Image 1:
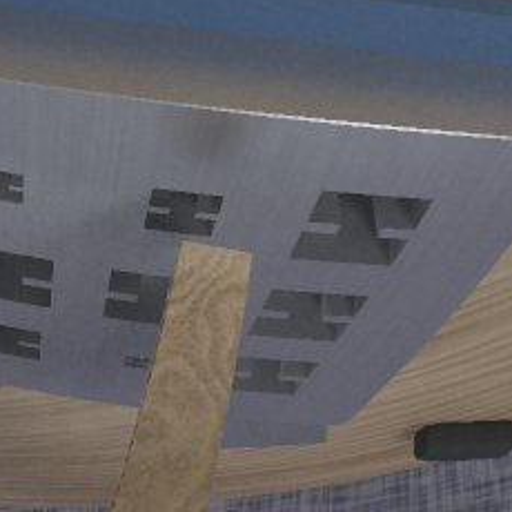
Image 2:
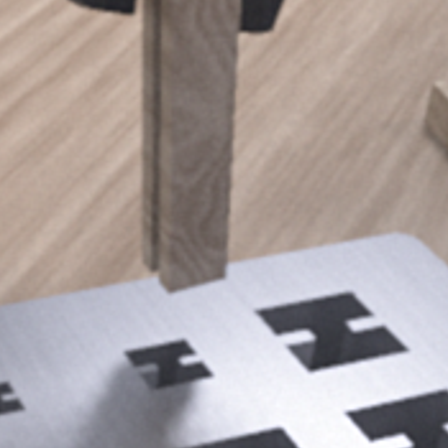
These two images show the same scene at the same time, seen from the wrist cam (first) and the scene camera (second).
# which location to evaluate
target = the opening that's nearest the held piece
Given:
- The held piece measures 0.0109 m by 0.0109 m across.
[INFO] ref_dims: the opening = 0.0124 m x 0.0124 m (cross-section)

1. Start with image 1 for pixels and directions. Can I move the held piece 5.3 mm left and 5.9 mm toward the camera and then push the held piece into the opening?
No. That move goes the wrong way. Swing the held piece's tail end 5° right, pivoting on its tip. Shift the held piece 5.3 mm left and 5.9 mm away from the camera. Then push it straight in.
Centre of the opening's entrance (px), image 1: (182, 213)
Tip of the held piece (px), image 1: (210, 265)
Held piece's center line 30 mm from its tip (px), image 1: (173, 443)
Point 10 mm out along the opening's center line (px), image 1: (177, 261)
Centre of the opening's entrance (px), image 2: (168, 363)
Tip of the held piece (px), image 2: (183, 270)
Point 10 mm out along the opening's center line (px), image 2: (174, 315)
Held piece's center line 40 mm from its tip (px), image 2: (189, 45)
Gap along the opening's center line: 14.3 mm
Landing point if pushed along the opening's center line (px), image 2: (175, 339)
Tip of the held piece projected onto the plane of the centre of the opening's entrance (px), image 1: (214, 194)
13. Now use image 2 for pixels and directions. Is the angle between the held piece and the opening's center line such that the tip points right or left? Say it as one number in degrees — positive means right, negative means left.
4
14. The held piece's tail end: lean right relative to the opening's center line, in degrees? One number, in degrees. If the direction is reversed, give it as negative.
-4
